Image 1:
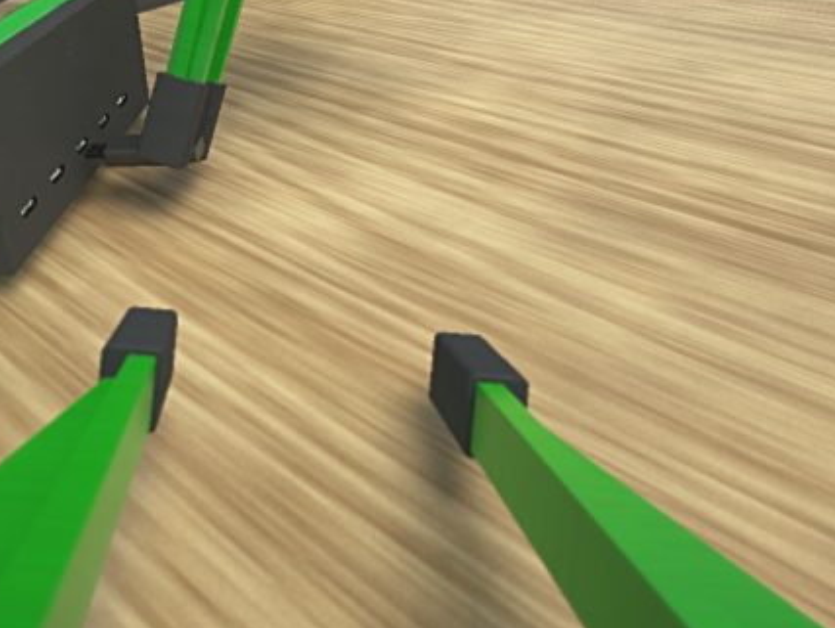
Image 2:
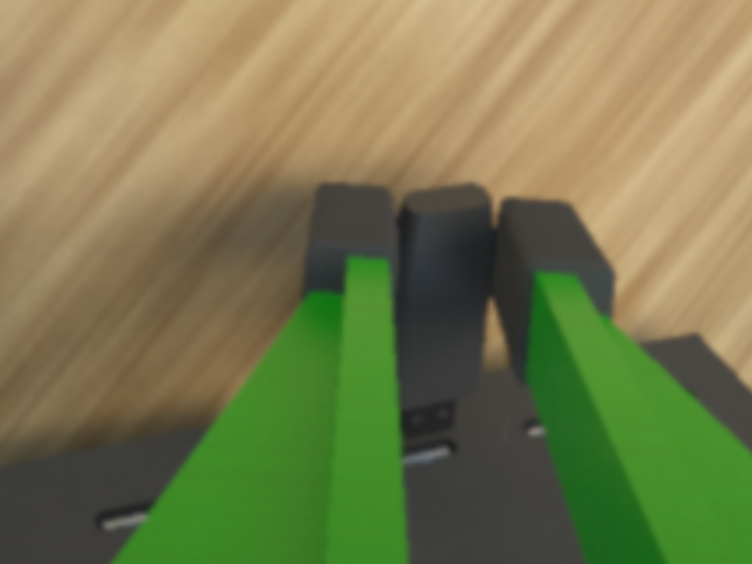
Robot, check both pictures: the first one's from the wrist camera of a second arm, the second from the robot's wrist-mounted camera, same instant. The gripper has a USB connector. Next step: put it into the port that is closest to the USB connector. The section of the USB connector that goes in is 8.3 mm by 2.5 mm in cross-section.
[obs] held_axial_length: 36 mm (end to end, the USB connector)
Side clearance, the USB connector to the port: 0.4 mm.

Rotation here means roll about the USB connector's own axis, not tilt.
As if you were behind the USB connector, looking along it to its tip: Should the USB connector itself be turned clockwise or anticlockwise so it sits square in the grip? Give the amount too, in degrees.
Clockwise, 21 degrees
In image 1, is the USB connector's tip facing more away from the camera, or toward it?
Away
